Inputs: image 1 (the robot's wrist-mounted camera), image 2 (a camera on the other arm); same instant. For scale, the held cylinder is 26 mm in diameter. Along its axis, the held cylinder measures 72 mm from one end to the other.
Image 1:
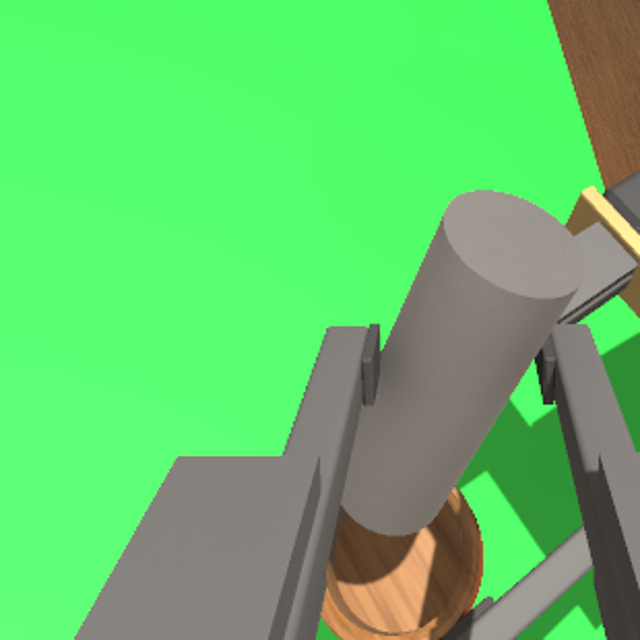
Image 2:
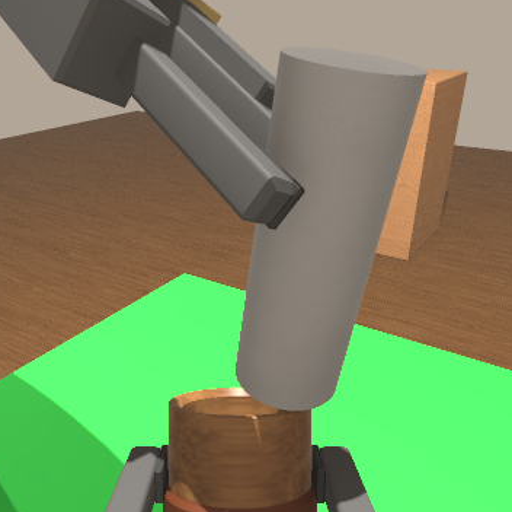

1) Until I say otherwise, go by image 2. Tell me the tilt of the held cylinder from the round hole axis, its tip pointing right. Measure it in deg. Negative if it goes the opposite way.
-8
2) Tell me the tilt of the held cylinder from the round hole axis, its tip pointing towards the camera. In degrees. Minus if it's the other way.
-31
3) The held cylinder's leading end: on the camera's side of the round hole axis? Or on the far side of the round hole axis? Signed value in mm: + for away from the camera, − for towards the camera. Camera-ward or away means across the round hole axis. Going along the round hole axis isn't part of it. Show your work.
Tip at [285, 374], round hole at [239, 400]
Gap along the axis ≈ 8.1 mm
Pushed straight in, it lands at [285, 406]
Its miss has a component of 5.6 px towards the camera
Scale that way ≈ 0.8 px/mm
Offset = 5.6 / 0.8 = 7.0 mm
=> -7.0
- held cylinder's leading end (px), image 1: [389, 476]
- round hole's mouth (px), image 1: [392, 550]
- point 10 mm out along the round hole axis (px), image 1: [388, 547]
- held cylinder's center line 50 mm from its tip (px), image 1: [469, 326]
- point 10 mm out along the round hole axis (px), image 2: [239, 362]
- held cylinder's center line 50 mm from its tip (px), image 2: [326, 182]
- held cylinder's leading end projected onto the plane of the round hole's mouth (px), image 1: [392, 481]
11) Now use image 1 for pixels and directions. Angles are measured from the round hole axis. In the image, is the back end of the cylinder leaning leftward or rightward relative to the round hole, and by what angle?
Rightward, 20°
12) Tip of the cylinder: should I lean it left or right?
Right.
